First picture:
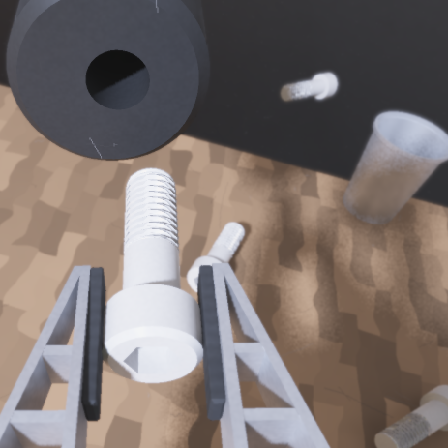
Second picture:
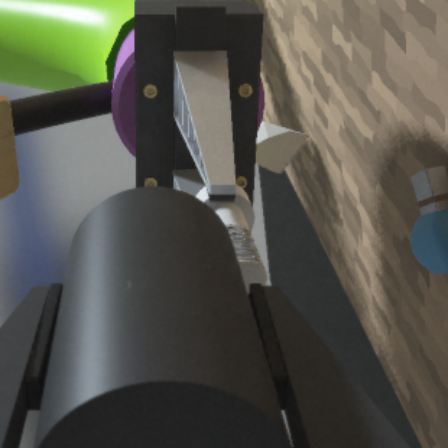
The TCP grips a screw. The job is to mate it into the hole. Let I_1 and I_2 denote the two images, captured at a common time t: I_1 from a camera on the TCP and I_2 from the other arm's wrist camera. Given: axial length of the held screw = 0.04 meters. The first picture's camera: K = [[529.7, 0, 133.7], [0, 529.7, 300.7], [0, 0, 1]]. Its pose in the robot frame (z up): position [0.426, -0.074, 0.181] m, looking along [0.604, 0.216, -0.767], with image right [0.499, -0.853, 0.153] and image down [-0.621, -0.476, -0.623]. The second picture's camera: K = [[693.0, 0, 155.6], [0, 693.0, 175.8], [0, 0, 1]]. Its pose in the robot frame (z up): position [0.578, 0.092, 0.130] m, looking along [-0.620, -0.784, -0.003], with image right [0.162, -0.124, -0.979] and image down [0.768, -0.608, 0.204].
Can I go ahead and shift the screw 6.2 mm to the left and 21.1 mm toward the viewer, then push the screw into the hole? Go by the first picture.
Yes. It's already straight, so go ahead.
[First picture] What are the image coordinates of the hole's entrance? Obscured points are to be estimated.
(117, 81)
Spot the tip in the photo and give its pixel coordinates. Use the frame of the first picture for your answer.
(150, 187)
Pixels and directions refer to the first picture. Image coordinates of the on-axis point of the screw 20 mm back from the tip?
(151, 263)
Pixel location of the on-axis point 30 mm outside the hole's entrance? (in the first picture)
(112, 206)
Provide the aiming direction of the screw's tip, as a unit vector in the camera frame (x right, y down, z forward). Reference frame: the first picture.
[0.01, -0.79, 0.61]
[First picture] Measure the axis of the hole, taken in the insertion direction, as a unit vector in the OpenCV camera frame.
[0.01, -0.81, 0.59]
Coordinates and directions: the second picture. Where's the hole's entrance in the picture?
(148, 265)
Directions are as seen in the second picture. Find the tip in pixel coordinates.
(245, 280)
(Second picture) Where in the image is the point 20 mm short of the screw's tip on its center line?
(231, 238)
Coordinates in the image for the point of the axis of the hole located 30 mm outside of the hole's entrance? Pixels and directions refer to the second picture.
(145, 207)
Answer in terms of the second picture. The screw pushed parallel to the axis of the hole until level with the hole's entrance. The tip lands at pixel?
(247, 285)
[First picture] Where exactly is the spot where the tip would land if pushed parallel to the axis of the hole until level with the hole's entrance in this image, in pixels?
(150, 179)
